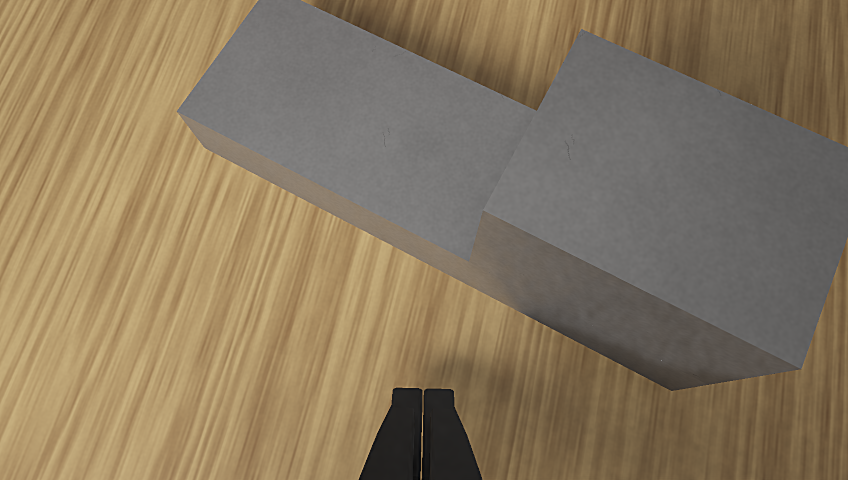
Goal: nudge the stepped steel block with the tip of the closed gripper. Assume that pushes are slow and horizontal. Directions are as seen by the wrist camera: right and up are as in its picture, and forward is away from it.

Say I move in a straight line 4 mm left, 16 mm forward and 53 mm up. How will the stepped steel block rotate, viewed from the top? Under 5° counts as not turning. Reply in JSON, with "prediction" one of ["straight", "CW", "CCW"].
{"prediction": "CW"}

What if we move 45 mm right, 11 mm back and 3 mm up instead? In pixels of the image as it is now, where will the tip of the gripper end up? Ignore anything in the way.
(686, 399)

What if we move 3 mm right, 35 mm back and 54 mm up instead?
(442, 56)

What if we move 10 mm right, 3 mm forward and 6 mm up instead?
(474, 364)

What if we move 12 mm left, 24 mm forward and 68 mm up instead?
(370, 74)
